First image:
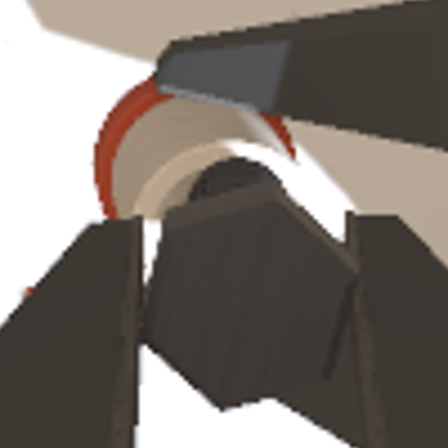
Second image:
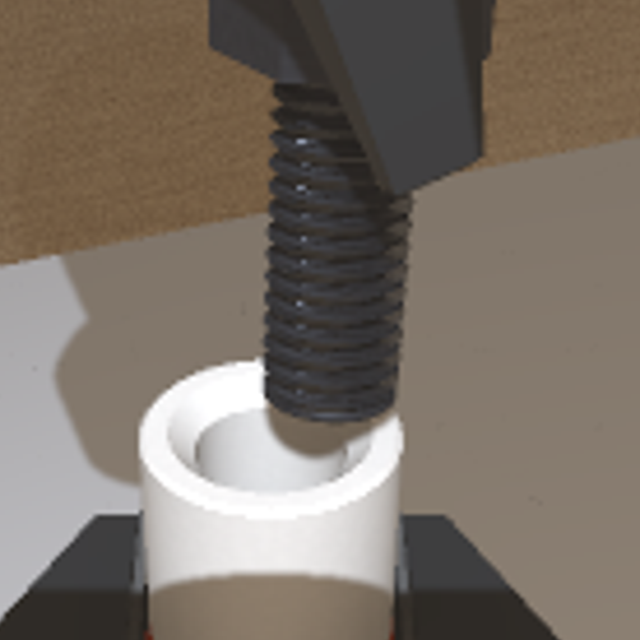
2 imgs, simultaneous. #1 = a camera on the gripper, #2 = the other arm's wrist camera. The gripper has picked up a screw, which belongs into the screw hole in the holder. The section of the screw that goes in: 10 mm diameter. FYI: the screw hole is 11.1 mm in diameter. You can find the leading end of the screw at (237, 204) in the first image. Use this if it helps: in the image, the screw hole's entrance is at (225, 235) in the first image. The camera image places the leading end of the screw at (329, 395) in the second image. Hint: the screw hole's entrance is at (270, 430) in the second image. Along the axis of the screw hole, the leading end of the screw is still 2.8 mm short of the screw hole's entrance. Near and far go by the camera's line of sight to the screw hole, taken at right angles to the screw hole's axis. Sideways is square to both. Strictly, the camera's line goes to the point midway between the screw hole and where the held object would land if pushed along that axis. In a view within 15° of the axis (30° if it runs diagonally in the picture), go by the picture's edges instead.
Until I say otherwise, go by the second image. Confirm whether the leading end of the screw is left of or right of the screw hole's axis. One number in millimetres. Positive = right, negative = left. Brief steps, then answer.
Tip at (329, 395), screw hole at (270, 430)
Gap along the axis ≈ 2.8 mm
Pushed straight in, it lands at (328, 427)
Its miss has a component of 57.7 px right
Scale that way ≈ 13.88 px/mm
Offset = 57.7 / 13.88 = 4.2 mm
Answer: 4.2

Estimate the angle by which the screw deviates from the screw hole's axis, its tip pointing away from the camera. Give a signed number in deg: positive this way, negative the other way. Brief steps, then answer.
If it were straight, the screw would be seen about 55° from end-on
It's seen about 65° from end-on
Its tail end leans 65 - 55 = 10° away from the camera, so its tip points toward the camera
Answer: -10

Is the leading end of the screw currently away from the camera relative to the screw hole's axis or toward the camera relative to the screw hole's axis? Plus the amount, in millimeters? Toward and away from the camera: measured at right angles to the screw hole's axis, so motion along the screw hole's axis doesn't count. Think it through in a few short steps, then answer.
The second image: tip at (329, 395), screw hole at (270, 430)
The first image: tip at (237, 204), screw hole at (225, 235)
Let g be the gap along the axis, d the offset away from the second image's camera, and s the offset to the right in the second image
s ≈ 4.2 mm
In the second image it looks 2.5 mm out along the axis: 0.81 g + 0.58 d - 0.01 s = 2.5
In the first image it looks -2.1 mm out along the axis: 0.38 g - 0.58 d - 0.72 s = -2.1
Solving: g = 2.9 mm, d = 0.3 mm
Answer: Away, 0.3 mm
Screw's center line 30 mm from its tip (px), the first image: (247, 305)
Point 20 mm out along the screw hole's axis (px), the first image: (263, 314)
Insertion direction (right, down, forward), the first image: [-0.15, -0.33, 0.93]
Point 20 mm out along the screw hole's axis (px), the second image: (270, 178)
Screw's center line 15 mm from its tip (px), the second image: (341, 191)
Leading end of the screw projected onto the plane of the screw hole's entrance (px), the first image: (232, 195)

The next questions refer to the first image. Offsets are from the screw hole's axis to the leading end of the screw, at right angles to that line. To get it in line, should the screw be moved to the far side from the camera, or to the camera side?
To the far side from the camera, 3.4 mm.
